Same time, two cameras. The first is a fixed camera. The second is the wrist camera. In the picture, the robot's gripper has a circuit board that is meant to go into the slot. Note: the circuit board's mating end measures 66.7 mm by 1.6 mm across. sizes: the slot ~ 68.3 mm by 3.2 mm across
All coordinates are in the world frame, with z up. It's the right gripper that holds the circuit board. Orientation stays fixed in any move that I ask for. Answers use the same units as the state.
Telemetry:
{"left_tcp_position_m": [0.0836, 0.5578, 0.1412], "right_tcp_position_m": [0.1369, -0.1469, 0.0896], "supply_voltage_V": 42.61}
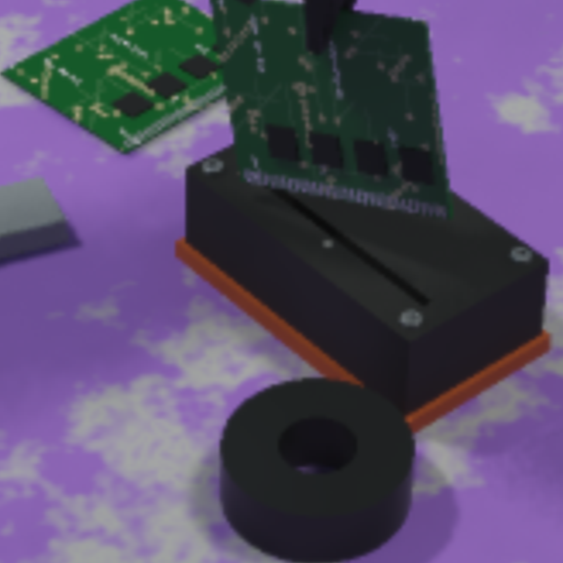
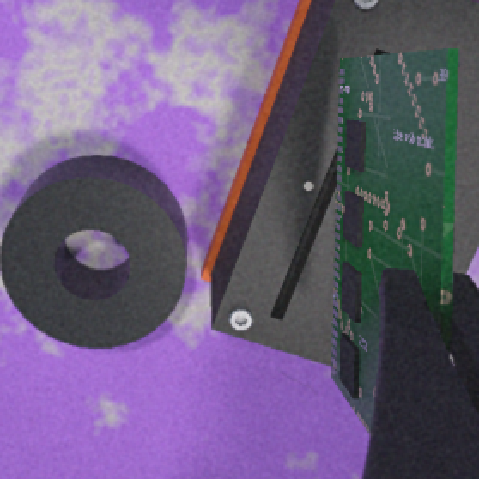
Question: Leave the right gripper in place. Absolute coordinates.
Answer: [0.1369, -0.1469, 0.0896]
